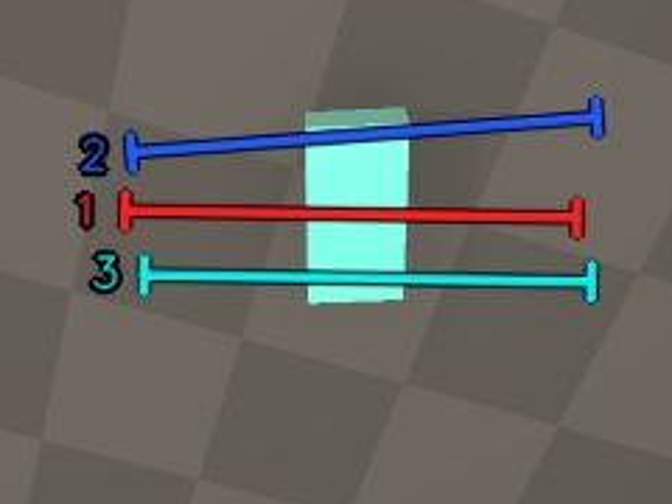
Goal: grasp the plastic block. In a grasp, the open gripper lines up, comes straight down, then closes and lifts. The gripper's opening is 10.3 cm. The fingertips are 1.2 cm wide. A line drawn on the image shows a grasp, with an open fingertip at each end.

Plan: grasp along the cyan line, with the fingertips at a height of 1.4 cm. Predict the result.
The fingers miss it, and close on air.
